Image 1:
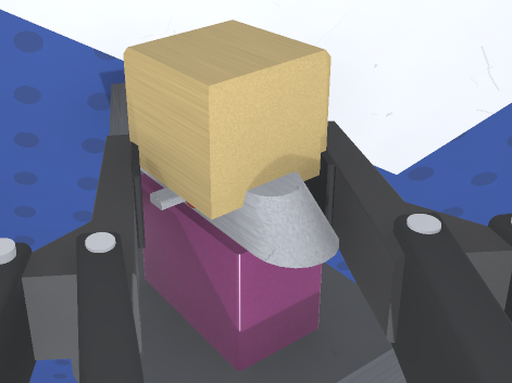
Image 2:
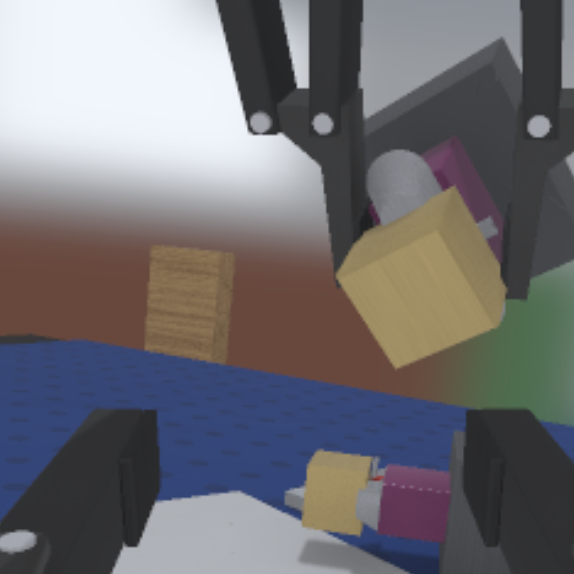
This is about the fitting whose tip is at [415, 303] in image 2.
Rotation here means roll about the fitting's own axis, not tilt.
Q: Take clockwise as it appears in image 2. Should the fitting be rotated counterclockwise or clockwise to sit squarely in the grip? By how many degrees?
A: clockwise, 30 degrees
